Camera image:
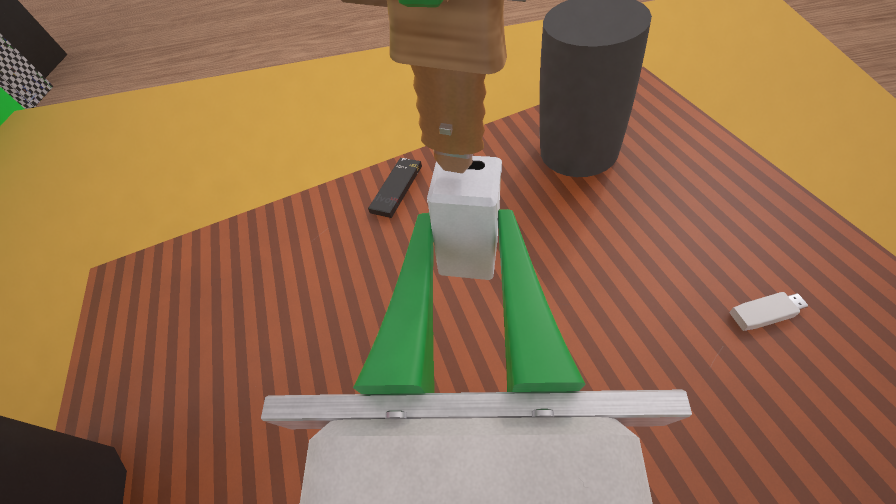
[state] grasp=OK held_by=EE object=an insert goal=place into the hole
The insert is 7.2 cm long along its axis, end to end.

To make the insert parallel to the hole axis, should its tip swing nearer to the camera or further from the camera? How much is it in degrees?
Nearer, 6.6 degrees
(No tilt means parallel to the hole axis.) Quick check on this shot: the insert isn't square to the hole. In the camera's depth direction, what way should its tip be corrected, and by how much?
Toward the camera, 6.6°
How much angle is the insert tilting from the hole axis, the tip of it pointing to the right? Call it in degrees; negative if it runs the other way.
-0.7
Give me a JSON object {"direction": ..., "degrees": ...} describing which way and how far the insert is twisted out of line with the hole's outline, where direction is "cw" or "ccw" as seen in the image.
{"direction": "cw", "degrees": 5.6}
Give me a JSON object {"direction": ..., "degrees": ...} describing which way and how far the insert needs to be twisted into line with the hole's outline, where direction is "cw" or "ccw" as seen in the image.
{"direction": "ccw", "degrees": 5.6}
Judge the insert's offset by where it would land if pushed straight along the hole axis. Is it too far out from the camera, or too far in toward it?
Too far in toward the camera, 4.1 mm.
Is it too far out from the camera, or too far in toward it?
Too far in toward the camera, 4.1 mm.
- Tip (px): [453, 169]
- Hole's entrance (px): [465, 164]
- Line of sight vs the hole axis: 47.3 degrees
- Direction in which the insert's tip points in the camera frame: [0.05, 0.48, 0.87]
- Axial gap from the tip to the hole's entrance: 2.0 mm
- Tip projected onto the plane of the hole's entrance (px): [454, 174]
